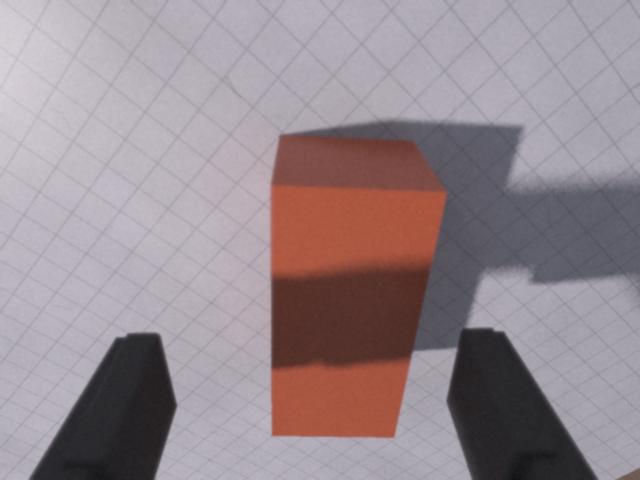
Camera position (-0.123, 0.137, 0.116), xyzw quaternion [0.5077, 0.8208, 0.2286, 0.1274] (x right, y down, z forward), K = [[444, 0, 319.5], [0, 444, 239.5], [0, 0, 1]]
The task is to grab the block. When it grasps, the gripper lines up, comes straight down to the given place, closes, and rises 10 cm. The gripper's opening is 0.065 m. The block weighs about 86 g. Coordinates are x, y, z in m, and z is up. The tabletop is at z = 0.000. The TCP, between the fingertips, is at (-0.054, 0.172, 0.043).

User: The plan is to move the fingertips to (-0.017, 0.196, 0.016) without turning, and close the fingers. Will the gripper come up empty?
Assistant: No

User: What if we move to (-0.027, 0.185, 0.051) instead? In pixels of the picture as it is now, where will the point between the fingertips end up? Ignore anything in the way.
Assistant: (309, 479)

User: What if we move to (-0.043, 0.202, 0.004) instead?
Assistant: (377, 331)

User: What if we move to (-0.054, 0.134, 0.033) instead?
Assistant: (162, 283)

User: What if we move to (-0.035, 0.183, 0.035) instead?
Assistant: (314, 405)

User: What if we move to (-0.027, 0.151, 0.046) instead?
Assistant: (180, 425)

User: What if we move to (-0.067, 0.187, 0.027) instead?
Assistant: (386, 306)

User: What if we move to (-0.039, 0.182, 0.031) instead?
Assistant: (319, 383)

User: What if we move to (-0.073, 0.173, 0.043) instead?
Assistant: (357, 312)
